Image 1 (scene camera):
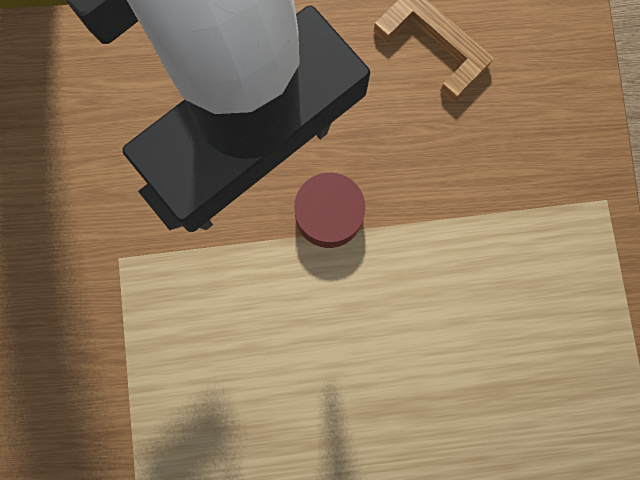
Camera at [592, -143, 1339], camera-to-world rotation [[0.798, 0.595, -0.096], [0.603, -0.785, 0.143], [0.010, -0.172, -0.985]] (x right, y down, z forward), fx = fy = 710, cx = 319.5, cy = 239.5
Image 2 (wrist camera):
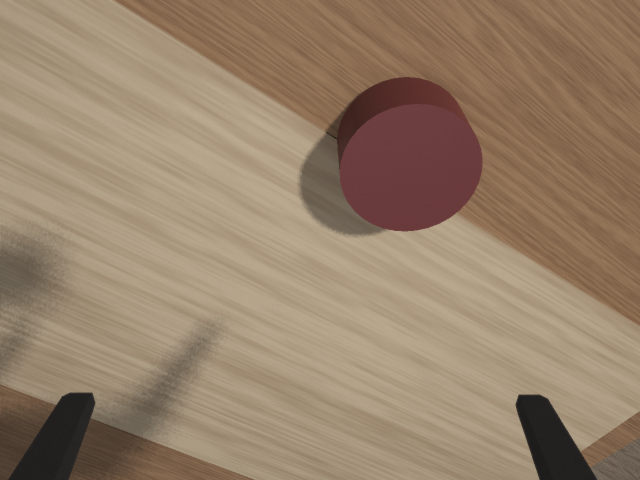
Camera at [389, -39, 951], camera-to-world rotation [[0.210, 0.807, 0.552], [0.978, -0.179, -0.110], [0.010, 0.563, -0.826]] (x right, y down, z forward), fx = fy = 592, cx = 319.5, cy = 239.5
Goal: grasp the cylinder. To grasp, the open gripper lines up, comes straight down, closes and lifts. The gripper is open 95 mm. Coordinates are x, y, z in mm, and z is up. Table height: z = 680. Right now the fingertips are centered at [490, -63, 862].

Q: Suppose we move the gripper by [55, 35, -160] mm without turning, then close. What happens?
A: It slips out as the fingers close.

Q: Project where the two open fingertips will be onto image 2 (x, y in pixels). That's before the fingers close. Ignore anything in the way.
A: [307, 205] and [500, 207]

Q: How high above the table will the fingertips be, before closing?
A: 21 mm
